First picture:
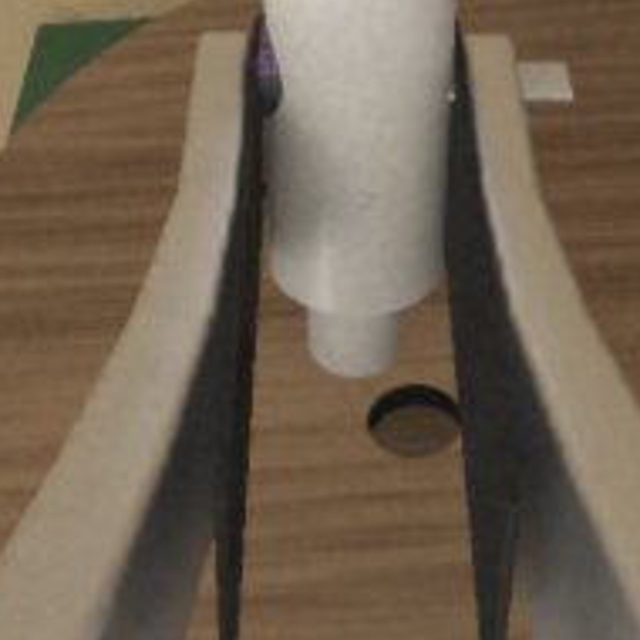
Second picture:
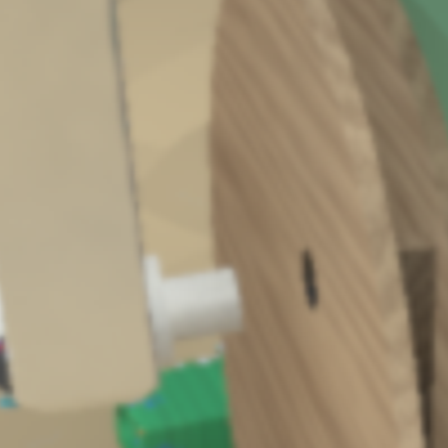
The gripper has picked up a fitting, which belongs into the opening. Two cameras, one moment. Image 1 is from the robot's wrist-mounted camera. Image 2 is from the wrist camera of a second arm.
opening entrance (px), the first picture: x=414, y=420
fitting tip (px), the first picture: x=355, y=347
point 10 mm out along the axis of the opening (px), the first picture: x=407, y=323
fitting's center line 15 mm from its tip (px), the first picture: x=357, y=169
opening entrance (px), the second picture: x=309, y=280
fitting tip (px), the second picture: x=237, y=299
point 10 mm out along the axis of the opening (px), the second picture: x=219, y=290
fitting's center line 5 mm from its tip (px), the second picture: x=191, y=307
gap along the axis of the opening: 0.0087 m
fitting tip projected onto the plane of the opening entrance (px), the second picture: x=317, y=290
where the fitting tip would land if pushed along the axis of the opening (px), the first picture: x=363, y=430

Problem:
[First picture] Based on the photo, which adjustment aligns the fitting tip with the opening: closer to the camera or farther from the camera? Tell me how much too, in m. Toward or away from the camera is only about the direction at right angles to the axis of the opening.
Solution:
0.0005 m farther

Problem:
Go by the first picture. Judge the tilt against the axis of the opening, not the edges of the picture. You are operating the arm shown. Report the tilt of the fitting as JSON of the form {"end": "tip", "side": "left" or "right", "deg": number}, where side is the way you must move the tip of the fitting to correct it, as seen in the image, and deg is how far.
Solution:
{"end": "tip", "side": "right", "deg": 5}

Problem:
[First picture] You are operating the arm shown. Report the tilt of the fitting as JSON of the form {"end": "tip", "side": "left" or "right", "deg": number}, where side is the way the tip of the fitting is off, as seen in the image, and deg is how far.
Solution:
{"end": "tip", "side": "left", "deg": 5}

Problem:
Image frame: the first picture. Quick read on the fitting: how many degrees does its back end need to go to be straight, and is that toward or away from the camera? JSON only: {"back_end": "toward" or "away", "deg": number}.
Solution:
{"back_end": "toward", "deg": 6}

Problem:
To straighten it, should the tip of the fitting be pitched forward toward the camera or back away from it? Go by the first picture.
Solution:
The tip should be pitched back away from the camera.
